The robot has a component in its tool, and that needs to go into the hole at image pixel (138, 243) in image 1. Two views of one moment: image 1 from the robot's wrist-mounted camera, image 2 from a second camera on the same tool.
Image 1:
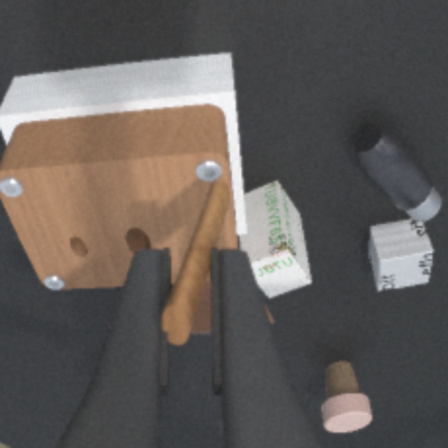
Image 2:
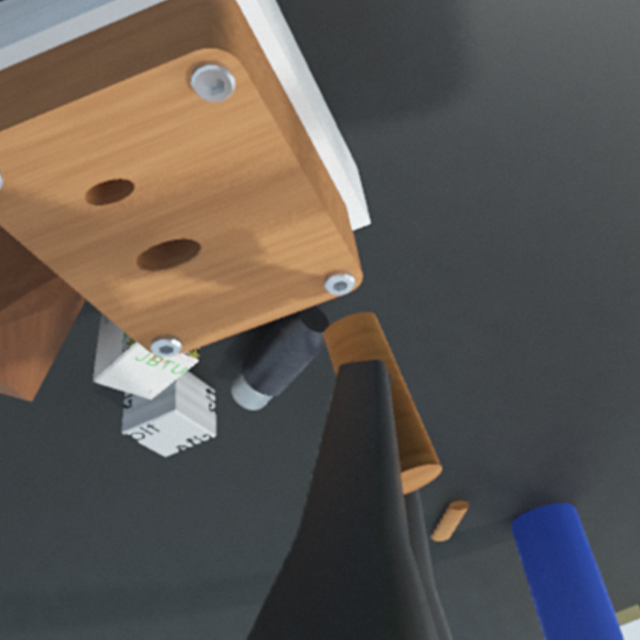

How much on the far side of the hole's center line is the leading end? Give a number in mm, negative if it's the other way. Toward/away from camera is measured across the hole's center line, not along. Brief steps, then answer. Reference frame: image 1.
Image 1: leading end at (219, 198), hole at (138, 243)
Image 2: leading end at (349, 325), hole at (168, 256)
Let g be the gap along the axis, d the offset away from image 1's camera, and s the offset to the right in image 1
s ≈ 22.2 mm
In image 1 it looks -13.5 mm out along the axis: 0.75 g + 0.66 d - 0.05 s = -13.5
In image 2 it looks 38.7 mm across the axis (right is positive): -0.91 d + 0.4 s = 38.7
Solving: g = 12.3 mm, d = -32.8 mm
Answer: -32.8
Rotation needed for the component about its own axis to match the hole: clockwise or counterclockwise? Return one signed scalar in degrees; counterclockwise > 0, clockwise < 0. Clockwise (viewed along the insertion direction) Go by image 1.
6
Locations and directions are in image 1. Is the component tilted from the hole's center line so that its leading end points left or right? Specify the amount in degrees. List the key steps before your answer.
Leading end at (219, 198)
30 mm back along its center line: (192, 277)
If it were straight, that would be at (222, 292)
The difference has a component of 31.5 px left
At about 4.58 px/mm, that's 31.5 / 4.58 = 6.9 mm
Its rear end leans asin(6.9 / 30) = 13° that way, so its leading end points right
Answer: 13 deg right
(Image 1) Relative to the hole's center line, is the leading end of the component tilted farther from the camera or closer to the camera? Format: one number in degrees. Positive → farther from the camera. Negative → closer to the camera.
7
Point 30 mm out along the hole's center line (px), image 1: (131, 324)
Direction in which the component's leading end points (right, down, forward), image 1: [0.20, -0.51, 0.84]
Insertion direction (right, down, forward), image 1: [-0.02, -0.64, 0.77]
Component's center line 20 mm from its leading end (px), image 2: (372, 385)
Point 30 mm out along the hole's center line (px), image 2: (162, 376)
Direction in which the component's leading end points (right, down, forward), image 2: [-0.28, -0.53, 0.80]
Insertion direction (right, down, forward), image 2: [-0.20, -0.73, 0.65]
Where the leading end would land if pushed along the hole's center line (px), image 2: (342, 285)
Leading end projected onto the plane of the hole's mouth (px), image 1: (217, 167)
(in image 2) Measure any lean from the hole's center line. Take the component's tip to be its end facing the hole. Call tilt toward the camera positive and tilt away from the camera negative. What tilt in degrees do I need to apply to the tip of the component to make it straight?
+15°
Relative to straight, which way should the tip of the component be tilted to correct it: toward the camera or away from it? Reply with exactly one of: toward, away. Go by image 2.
toward
